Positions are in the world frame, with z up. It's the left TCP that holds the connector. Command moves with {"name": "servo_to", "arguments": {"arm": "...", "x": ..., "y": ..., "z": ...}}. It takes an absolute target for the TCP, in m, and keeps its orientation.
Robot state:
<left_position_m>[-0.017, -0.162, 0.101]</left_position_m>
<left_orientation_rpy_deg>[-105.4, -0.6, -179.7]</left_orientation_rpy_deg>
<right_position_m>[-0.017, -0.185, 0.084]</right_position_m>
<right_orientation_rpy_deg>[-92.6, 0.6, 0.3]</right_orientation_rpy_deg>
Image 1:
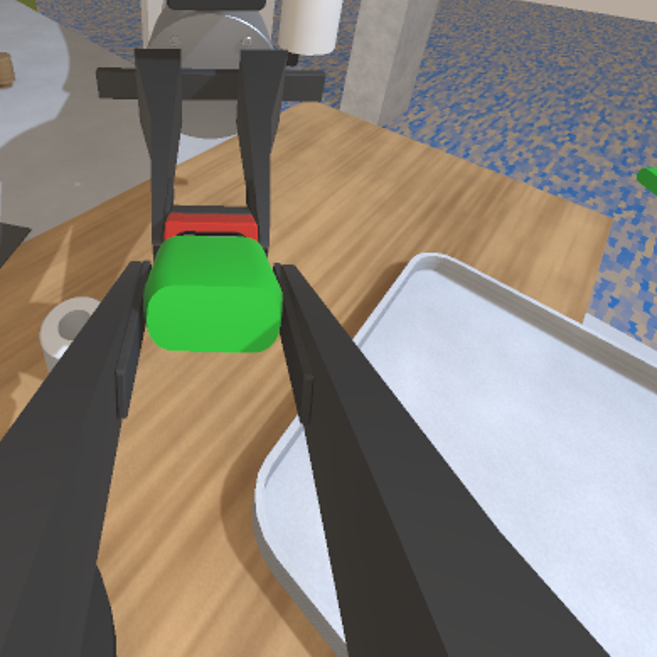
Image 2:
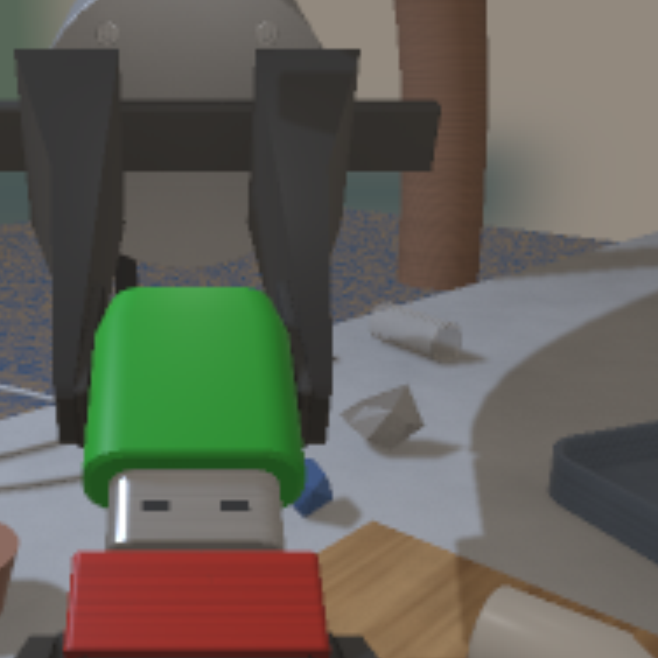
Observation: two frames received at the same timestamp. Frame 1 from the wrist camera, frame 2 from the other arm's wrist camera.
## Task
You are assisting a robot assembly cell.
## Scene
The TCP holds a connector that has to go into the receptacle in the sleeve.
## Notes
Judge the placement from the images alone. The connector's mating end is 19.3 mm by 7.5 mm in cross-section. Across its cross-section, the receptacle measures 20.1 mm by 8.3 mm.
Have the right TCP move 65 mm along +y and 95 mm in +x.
{"name": "servo_to", "arguments": {"arm": "right", "x": 0.078, "y": -0.120, "z": 0.084}}
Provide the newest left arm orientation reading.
[-105.4, -0.6, -179.7]
